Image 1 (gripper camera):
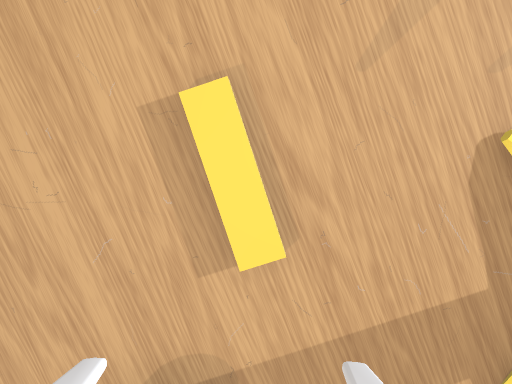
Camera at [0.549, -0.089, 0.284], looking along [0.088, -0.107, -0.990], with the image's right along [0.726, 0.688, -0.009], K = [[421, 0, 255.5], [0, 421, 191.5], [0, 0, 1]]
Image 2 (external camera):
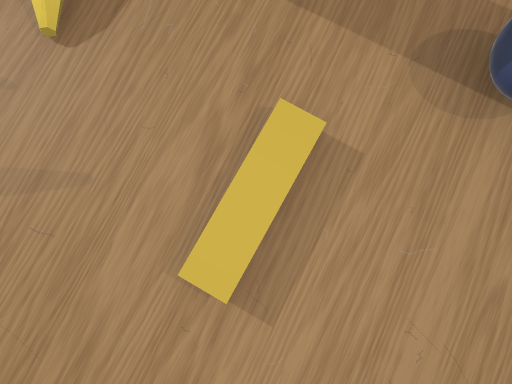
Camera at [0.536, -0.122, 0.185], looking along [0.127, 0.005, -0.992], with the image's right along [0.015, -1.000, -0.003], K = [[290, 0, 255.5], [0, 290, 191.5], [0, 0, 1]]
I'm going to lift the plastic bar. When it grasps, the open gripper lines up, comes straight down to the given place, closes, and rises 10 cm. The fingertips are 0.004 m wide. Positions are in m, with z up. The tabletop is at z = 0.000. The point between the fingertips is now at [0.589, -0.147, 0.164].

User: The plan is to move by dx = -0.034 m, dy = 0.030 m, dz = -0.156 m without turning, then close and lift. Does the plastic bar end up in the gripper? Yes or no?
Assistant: Yes
